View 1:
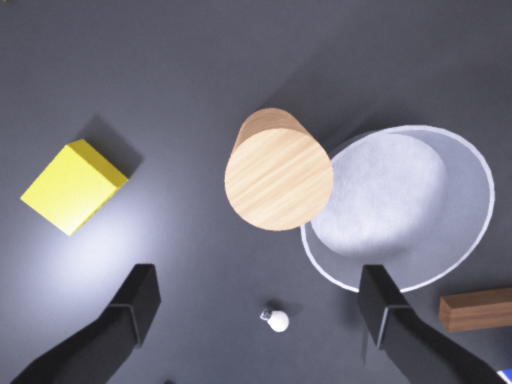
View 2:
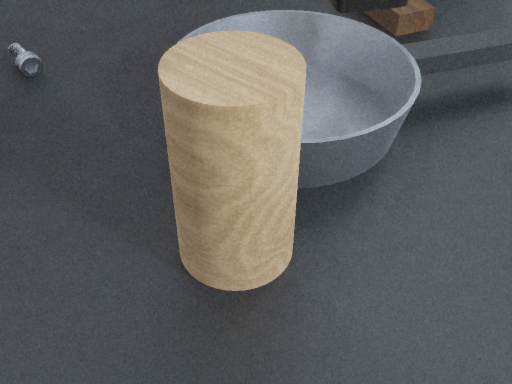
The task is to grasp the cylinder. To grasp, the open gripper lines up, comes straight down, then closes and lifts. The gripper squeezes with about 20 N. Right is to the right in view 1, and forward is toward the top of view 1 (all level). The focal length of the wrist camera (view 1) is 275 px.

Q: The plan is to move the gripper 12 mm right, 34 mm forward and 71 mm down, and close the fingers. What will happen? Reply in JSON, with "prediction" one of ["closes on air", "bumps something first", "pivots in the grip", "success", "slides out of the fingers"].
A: {"prediction": "success"}

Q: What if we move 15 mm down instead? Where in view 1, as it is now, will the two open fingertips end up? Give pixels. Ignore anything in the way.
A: (169, 262) and (348, 262)

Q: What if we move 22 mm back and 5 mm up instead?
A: (161, 328) and (355, 329)
